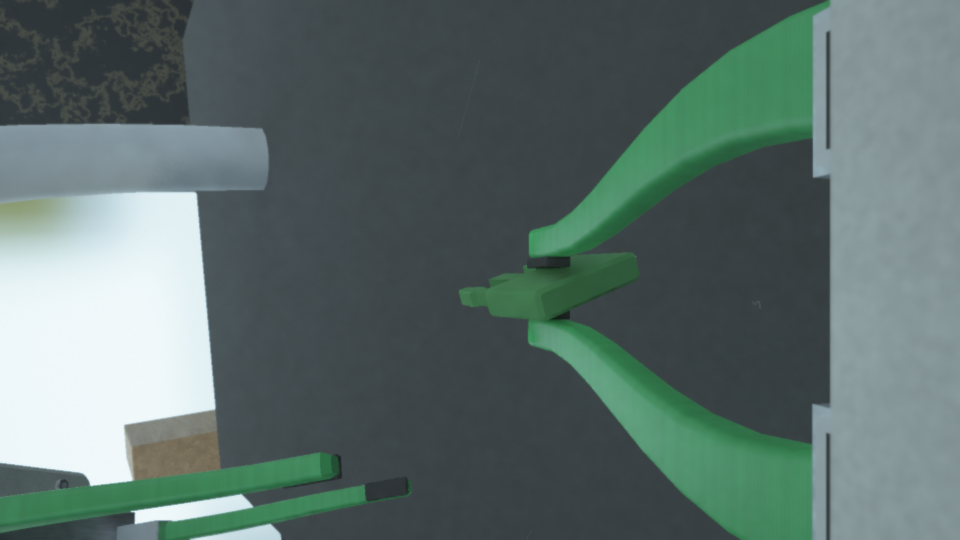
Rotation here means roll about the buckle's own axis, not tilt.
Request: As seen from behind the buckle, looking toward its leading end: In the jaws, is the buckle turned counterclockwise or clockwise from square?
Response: counterclockwise
